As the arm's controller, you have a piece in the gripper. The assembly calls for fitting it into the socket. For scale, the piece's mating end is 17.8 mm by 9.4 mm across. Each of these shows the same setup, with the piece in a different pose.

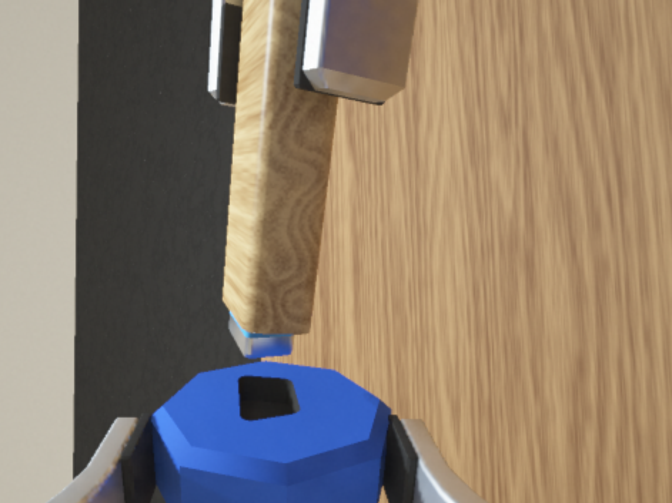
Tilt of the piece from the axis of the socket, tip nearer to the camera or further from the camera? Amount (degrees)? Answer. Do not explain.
3 deg nearer

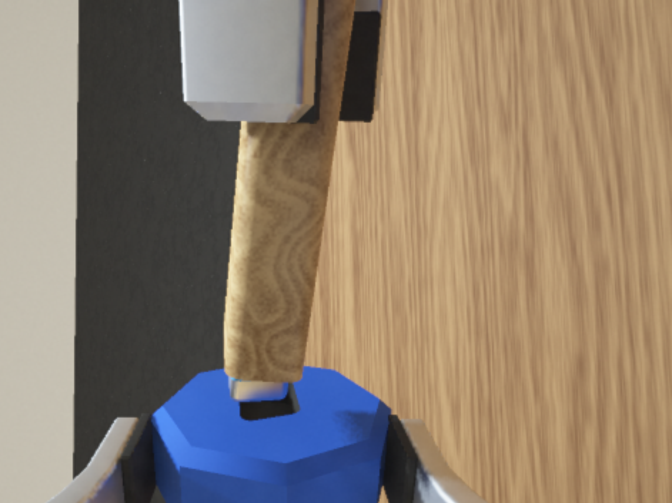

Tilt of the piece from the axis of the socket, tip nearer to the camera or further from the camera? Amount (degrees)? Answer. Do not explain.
1 deg nearer

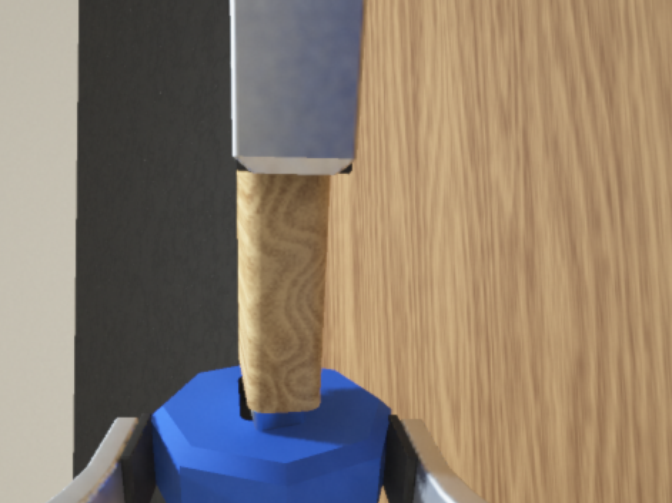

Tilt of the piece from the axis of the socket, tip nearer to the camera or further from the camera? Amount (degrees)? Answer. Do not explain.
0 deg

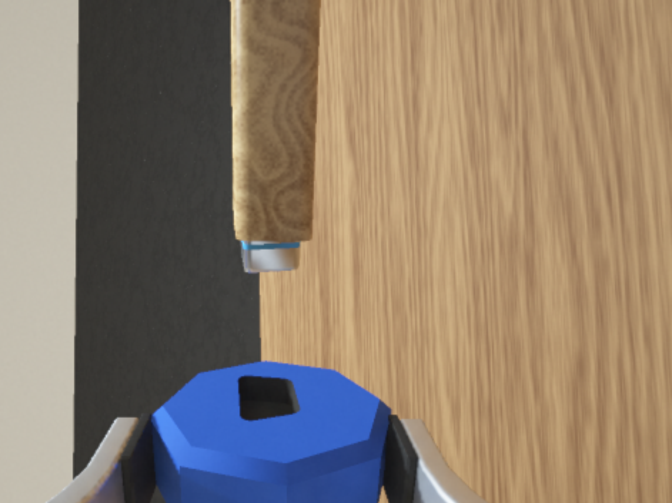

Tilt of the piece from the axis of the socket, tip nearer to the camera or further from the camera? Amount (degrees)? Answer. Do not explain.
0 deg

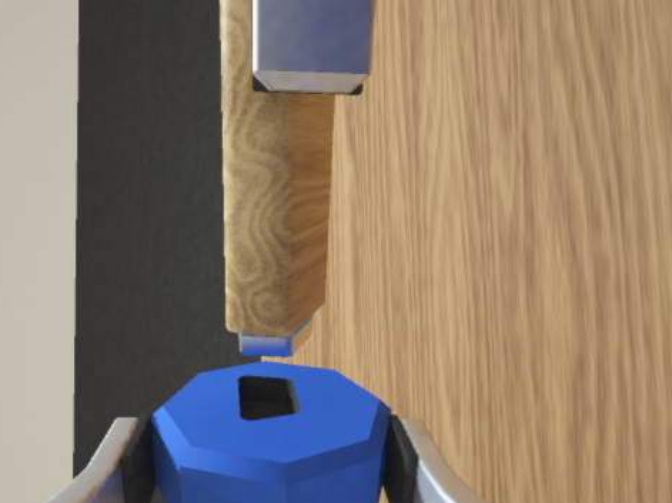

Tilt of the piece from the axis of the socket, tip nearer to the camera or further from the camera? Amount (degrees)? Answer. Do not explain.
0 deg

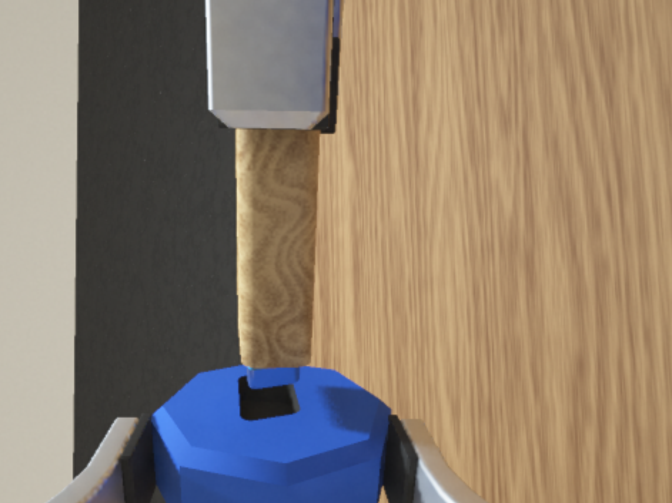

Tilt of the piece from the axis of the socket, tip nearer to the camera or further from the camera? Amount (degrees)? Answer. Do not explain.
0 deg

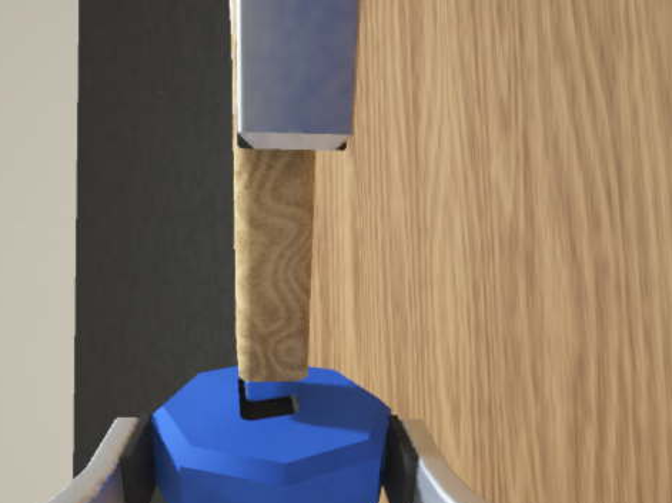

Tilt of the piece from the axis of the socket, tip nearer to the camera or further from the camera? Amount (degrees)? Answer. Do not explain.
0 deg
